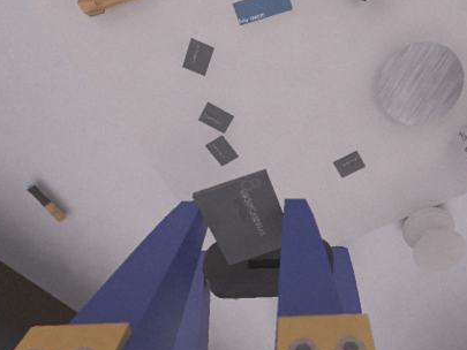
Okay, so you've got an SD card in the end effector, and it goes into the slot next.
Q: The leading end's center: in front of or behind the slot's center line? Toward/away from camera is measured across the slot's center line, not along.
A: in front

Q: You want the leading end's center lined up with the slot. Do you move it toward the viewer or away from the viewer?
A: away

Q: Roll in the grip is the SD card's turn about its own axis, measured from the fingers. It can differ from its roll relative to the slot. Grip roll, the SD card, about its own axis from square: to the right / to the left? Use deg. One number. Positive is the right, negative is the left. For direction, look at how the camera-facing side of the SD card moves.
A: 9

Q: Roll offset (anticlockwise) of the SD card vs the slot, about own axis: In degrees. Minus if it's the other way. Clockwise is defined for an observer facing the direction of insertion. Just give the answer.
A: 11

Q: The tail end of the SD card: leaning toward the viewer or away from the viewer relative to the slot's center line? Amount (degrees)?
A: away, 19°

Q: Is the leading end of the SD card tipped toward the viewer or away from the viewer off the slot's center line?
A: toward

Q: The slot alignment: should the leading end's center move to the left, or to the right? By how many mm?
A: right, 5.9 mm
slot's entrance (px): (279, 263)
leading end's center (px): (262, 252)
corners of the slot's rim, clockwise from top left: (248, 259), (310, 257), (310, 266), (247, 268)
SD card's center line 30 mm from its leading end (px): (231, 187)
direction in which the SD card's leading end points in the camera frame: [0.24, 0.84, 0.49]
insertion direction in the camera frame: [-0.03, 0.70, 0.72]
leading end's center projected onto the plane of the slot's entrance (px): (266, 279)
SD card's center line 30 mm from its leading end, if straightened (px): (254, 204)
